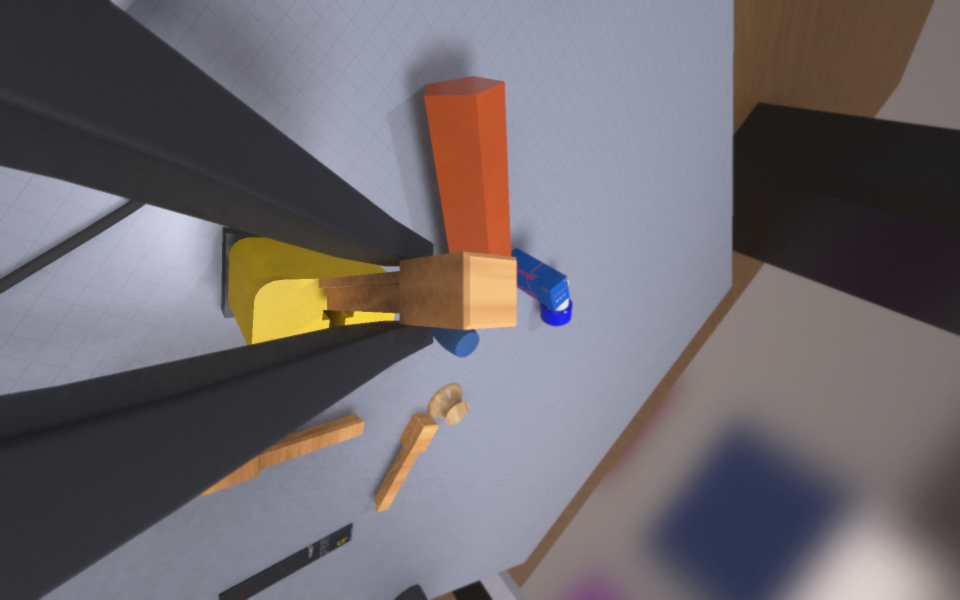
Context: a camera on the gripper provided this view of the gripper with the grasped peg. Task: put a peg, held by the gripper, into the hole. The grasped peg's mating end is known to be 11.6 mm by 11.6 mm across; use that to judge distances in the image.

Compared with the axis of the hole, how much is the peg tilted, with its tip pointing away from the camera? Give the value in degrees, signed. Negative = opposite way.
+22.8
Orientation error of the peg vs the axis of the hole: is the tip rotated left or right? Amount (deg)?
Left, 16.8 deg
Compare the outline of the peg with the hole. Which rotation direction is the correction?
Counterclockwise
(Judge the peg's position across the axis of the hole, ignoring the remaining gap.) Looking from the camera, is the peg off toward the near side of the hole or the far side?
Near side
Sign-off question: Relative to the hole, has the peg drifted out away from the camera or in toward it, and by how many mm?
In toward the camera, 14.7 mm
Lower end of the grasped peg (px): (333, 294)
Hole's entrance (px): (337, 322)
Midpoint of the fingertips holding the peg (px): (408, 293)
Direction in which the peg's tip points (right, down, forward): [-0.68, 0.00, 0.74]
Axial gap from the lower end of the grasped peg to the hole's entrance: 3.1 mm
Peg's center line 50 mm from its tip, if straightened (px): (395, 369)
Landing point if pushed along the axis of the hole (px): (330, 291)
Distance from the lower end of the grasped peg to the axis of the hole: 15.7 mm
